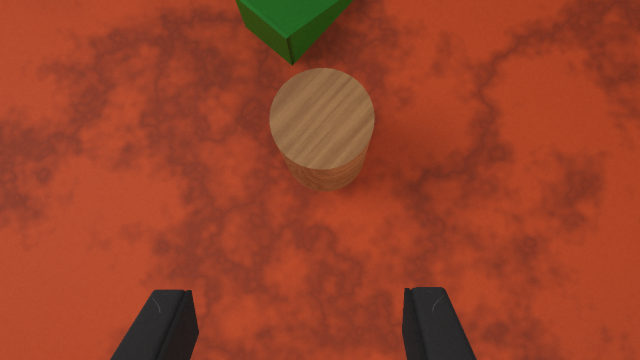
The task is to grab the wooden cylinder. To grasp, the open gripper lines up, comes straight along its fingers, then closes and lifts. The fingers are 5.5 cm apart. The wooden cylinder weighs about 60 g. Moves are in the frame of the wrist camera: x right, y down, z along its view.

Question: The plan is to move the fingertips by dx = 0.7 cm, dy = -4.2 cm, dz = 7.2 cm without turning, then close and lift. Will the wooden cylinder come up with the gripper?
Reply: No.

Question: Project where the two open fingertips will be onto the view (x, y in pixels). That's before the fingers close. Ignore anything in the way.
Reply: (256, 162) and (389, 160)

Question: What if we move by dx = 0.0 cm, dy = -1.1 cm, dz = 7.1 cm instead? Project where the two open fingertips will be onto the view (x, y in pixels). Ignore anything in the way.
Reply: (240, 238) and (373, 236)
